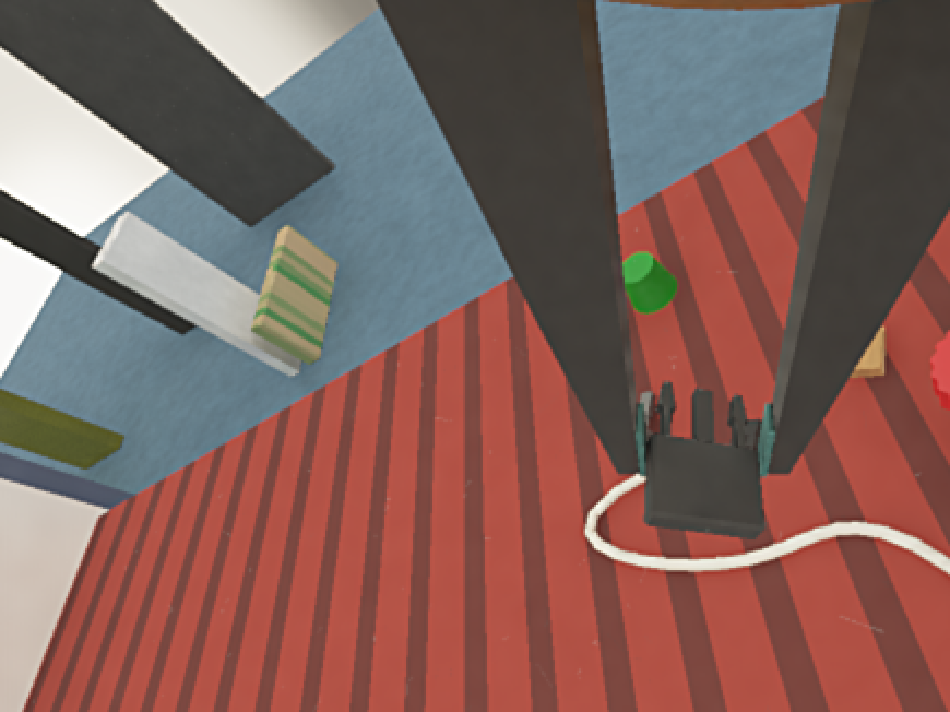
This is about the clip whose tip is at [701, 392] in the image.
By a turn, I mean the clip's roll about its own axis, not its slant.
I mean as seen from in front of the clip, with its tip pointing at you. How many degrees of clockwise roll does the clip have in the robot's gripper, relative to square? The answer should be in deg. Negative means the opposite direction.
-17
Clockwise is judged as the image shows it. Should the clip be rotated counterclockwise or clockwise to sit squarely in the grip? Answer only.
Counterclockwise
